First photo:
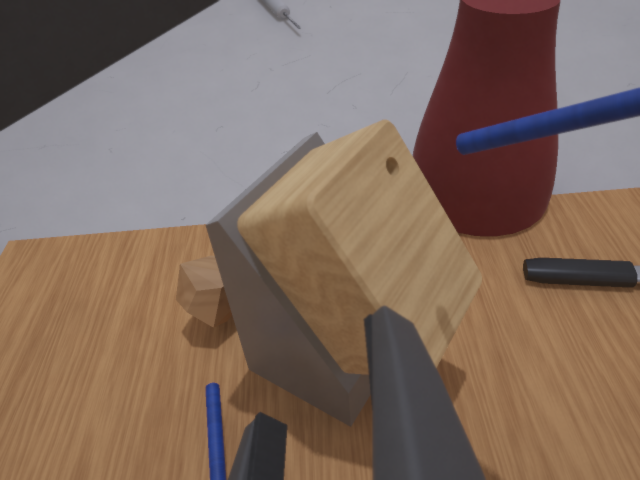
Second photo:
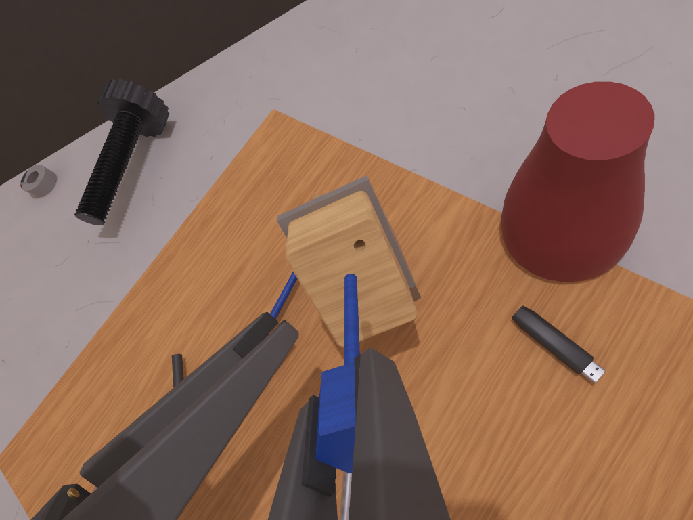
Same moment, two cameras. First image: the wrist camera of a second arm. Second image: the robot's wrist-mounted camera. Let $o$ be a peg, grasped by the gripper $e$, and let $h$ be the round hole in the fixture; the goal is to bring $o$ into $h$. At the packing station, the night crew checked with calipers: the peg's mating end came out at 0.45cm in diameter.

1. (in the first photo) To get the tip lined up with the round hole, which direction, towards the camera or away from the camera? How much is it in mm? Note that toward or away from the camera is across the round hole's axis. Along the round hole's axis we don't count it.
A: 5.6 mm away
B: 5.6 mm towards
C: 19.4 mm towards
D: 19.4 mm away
A
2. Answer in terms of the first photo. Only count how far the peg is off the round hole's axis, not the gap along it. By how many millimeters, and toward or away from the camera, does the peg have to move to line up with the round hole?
5.6 mm away from the camera.
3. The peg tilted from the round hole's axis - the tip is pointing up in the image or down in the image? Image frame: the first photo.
up
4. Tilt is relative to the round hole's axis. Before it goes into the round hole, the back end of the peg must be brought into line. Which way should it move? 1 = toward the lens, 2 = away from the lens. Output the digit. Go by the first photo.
2
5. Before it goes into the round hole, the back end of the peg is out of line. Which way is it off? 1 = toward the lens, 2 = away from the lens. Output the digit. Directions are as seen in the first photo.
1
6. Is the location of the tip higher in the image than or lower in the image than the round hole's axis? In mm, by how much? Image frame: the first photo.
lower, 0.2 mm
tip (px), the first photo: [461, 144]
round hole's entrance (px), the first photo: [392, 166]
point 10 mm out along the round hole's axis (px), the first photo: [424, 156]
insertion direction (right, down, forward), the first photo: [-0.65, 0.16, 0.74]
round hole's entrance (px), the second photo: [359, 245]
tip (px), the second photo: [350, 278]
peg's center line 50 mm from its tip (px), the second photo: [352, 390]
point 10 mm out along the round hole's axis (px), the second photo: [362, 257]
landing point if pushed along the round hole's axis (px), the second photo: [346, 247]
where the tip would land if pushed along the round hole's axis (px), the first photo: [379, 171]
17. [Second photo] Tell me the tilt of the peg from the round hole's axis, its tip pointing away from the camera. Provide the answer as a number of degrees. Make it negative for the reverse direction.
-3
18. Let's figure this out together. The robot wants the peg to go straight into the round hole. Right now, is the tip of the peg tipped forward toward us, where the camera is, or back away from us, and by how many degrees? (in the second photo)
Forward toward us, 3 degrees.
